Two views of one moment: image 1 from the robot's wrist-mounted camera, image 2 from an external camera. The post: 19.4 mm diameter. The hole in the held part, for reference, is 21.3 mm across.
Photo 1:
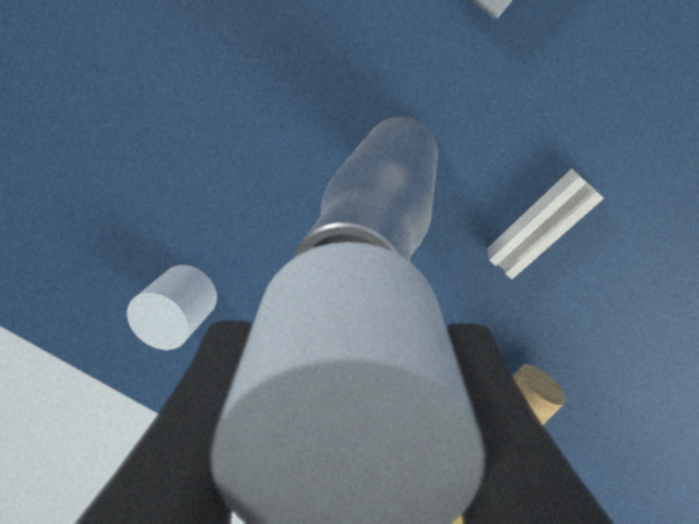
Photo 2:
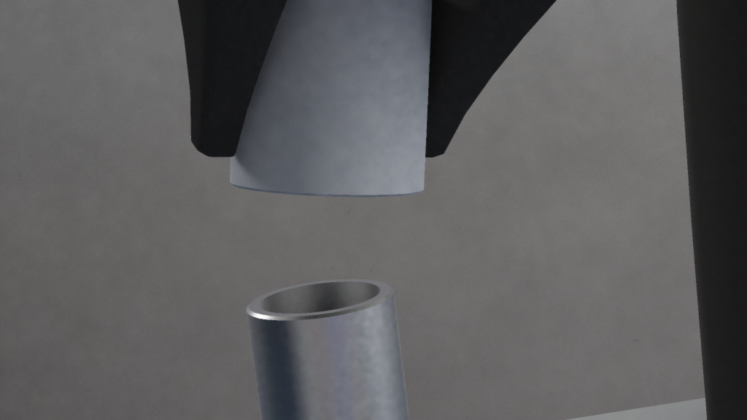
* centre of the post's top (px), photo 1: (347, 278)
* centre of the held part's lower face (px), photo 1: (349, 324)
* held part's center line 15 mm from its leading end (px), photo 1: (348, 396)
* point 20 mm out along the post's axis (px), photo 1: (318, 346)
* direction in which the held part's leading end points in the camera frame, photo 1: [0.00, -0.42, 0.91]
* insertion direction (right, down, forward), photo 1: [0.18, -0.41, 0.89]
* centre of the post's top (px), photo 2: (319, 297)
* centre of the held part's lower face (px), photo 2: (326, 187)
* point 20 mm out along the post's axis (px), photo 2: (300, 146)
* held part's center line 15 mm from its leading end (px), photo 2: (331, 71)
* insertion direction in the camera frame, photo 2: [0.12, 0.98, 0.18]
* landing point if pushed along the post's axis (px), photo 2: (340, 292)
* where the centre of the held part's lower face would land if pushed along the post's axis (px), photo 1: (365, 280)
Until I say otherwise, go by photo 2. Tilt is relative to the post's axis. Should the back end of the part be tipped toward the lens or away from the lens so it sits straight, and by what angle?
Toward the lens, 4°
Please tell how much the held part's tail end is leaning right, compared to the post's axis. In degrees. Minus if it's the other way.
+9
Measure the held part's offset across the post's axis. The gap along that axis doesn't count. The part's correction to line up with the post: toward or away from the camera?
Toward
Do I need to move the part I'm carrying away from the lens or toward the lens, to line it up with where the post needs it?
I need to move it toward the lens.
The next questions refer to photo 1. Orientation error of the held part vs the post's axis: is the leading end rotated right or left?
left
